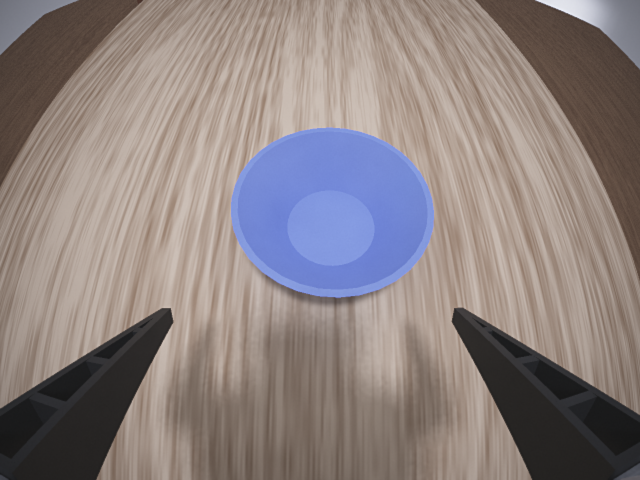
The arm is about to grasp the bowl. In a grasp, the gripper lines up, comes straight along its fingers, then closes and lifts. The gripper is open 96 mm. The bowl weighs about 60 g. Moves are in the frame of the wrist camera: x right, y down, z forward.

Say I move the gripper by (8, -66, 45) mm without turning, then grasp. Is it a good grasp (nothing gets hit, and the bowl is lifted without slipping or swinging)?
No
